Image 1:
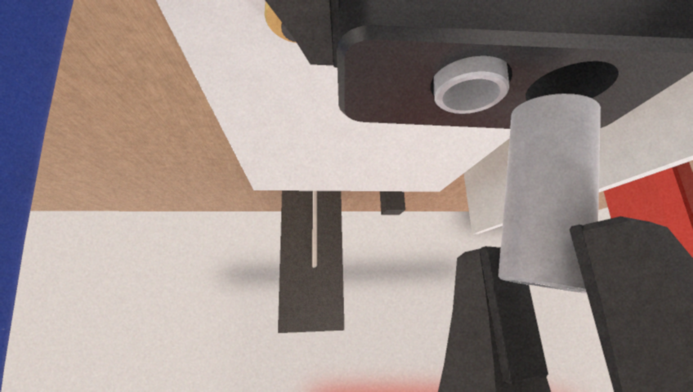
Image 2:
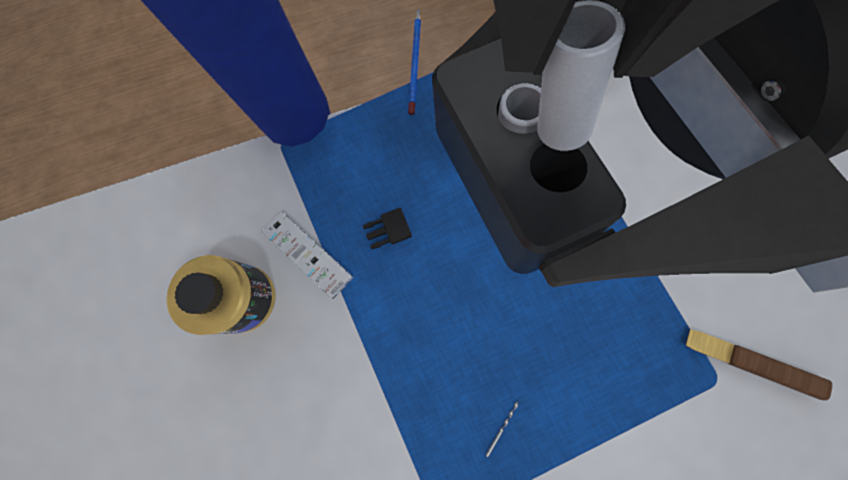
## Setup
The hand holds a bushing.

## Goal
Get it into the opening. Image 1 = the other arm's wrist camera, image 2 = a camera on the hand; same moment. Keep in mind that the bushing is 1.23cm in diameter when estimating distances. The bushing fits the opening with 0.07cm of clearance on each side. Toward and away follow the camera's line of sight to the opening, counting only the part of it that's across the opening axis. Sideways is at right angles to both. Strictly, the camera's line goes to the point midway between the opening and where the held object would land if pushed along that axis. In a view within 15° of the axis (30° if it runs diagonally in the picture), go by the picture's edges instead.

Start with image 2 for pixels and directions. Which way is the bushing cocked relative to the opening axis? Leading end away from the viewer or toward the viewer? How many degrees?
0 degrees

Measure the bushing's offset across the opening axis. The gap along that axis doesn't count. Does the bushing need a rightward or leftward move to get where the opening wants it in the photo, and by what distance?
Rightward, 3 mm

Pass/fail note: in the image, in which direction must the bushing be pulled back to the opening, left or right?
Right

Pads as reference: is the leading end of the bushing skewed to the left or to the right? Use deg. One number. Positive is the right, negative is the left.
13

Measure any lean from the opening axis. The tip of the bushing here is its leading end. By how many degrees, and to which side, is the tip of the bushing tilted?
9° to the right

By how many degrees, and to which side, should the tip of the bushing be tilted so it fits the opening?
9° to the left

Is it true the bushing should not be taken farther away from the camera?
Yes

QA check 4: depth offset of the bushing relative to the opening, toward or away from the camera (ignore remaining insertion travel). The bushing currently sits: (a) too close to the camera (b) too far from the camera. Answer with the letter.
b
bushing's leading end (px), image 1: [553, 114]
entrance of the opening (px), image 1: [569, 87]
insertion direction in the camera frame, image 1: [0.05, -0.96, 0.29]
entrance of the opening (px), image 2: [558, 166]
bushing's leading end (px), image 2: [565, 127]
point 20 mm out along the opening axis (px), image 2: [584, 120]
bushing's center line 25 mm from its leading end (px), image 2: [582, 39]
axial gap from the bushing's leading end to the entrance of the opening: 7 mm
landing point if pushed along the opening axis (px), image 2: [557, 143]
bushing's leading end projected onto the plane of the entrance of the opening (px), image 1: [547, 76]

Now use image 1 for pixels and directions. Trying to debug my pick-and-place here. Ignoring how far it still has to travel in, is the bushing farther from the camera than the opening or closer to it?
Closer

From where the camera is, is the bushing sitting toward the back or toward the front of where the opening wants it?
front
